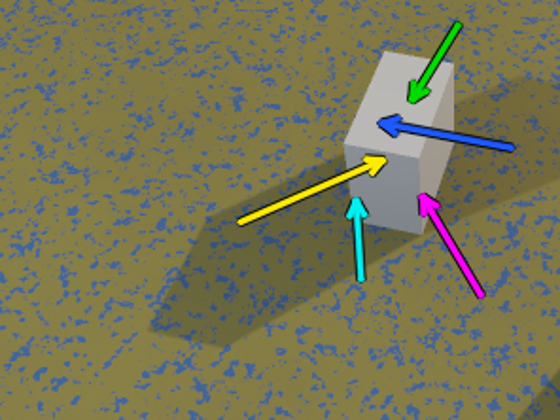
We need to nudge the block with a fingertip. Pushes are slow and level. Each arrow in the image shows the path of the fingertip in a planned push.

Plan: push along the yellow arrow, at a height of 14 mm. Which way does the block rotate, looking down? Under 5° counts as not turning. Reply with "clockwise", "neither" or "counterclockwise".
counterclockwise
